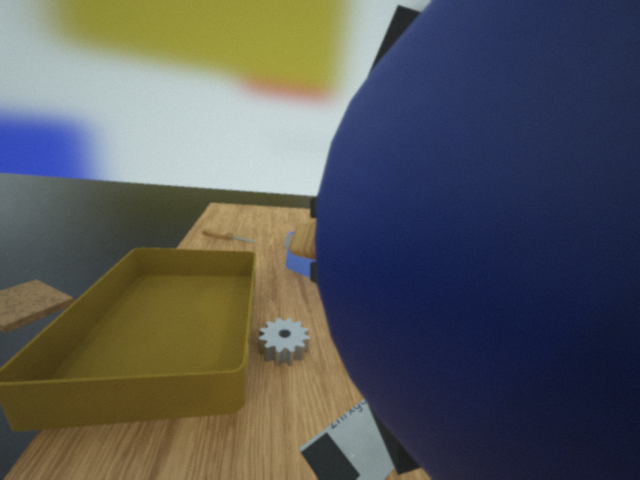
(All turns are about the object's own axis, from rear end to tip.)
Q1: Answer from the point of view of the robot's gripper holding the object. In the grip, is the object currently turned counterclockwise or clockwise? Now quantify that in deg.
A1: Clockwise, 20°

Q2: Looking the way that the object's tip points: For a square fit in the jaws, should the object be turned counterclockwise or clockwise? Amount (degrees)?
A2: Counterclockwise, 20°

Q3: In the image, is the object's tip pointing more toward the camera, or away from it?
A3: Away
